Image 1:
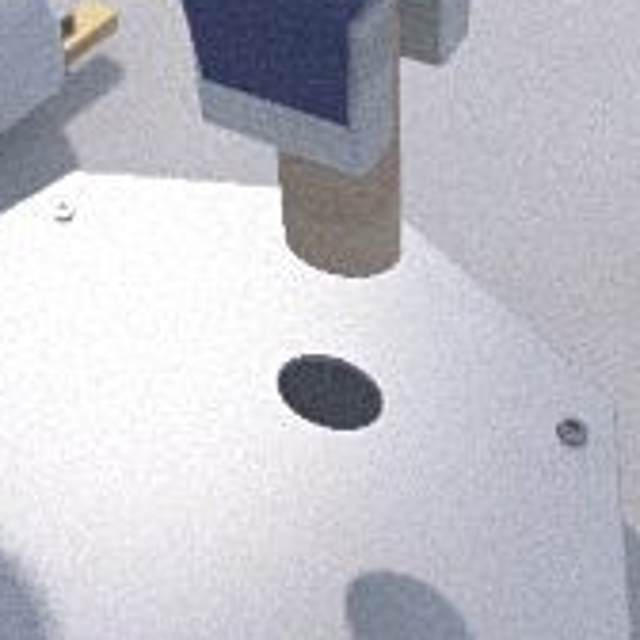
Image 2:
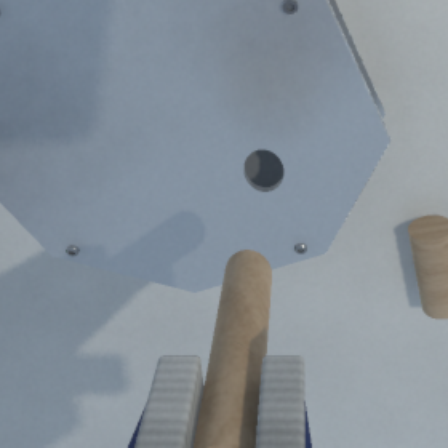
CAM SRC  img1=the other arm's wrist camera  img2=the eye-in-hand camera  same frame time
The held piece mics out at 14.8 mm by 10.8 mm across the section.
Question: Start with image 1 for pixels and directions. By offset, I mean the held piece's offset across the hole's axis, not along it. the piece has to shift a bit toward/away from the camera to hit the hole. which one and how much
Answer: away, 1.2 mm
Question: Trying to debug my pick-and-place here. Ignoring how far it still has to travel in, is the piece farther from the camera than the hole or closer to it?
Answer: Closer
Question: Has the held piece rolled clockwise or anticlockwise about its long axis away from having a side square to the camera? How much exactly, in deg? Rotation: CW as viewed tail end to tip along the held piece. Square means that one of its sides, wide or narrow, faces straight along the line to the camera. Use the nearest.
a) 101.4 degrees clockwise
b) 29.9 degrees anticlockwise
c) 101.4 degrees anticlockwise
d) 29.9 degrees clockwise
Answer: d
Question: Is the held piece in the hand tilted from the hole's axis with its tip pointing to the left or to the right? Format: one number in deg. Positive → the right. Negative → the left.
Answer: 3.7
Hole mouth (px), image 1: (329, 391)
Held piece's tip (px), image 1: (341, 240)
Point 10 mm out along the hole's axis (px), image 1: (331, 349)
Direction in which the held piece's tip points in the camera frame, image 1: [0.14, 0.71, 0.69]
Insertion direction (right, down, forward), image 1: [0.08, 0.68, 0.73]
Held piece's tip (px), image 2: (248, 274)
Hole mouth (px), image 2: (263, 171)
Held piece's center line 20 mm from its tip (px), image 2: (238, 355)
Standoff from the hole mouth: 34.1 mm
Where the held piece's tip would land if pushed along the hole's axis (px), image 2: (261, 174)
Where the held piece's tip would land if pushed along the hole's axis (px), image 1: (334, 399)
